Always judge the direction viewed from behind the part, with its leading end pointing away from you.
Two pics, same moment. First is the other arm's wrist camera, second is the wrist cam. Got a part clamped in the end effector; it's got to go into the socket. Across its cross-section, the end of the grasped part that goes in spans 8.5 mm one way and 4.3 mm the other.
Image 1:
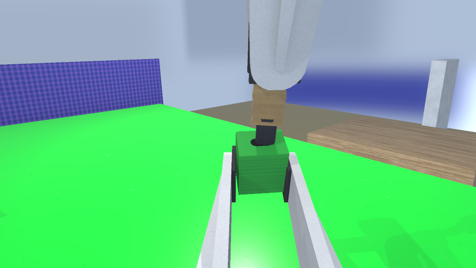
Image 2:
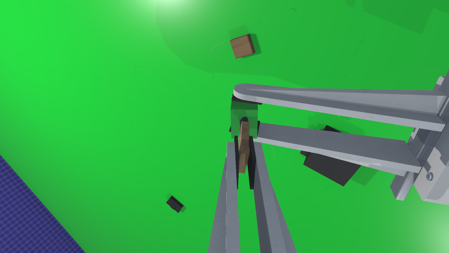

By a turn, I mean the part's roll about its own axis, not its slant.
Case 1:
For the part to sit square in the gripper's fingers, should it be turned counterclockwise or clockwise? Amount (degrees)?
counterclockwise, 8°

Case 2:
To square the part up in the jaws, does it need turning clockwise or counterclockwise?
counterclockwise
